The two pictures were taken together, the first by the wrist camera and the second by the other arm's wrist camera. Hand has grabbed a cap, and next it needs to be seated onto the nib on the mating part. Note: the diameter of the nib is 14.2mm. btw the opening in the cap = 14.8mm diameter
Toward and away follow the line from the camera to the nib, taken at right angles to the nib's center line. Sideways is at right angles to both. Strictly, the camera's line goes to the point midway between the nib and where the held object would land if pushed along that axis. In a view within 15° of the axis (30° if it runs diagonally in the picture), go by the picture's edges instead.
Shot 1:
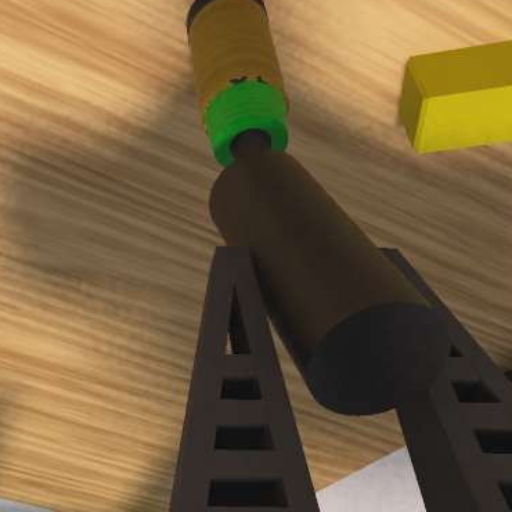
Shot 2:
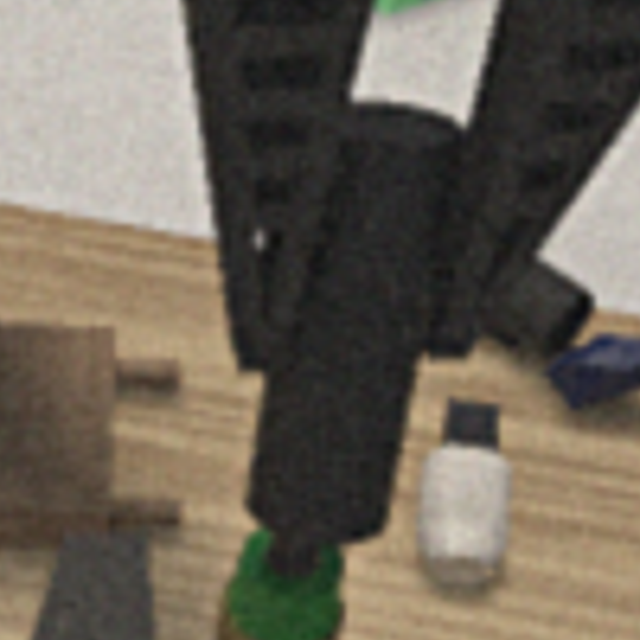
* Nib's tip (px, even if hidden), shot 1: (254, 165)
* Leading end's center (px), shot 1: (257, 196)
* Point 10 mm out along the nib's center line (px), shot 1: (262, 206)
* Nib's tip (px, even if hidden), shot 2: (299, 526)
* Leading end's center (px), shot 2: (315, 514)
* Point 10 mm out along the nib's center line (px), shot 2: (311, 465)
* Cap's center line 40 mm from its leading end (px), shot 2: (374, 175)
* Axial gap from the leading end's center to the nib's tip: 4.6 mm
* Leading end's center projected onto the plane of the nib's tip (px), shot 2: (309, 542)
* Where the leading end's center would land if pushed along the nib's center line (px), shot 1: (254, 178)
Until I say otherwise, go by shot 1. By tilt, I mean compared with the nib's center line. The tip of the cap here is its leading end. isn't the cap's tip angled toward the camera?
no
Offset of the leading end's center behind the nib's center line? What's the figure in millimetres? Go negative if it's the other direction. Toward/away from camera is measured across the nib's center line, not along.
2.7
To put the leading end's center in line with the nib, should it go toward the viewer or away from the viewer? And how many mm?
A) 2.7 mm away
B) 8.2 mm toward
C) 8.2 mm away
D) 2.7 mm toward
D
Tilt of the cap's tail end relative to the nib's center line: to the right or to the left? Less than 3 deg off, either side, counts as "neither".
Right
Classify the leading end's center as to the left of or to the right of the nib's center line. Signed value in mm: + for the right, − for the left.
-0.5
